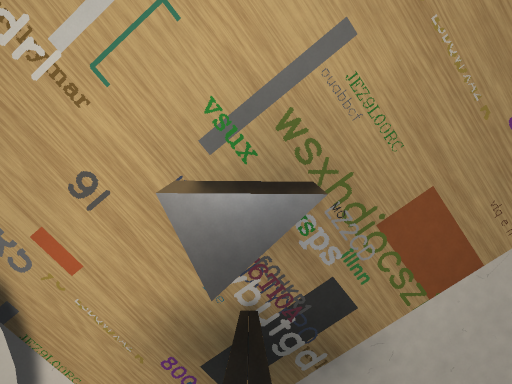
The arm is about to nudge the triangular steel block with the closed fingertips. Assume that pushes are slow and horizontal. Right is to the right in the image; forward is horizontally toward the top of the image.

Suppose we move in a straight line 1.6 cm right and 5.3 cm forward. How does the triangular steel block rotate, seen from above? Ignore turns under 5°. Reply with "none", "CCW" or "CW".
CCW

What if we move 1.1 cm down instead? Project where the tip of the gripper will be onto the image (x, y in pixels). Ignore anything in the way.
[249, 300]

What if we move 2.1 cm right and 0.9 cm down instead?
[286, 302]

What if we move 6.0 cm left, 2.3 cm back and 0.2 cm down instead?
[140, 348]

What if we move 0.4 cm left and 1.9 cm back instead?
[242, 343]
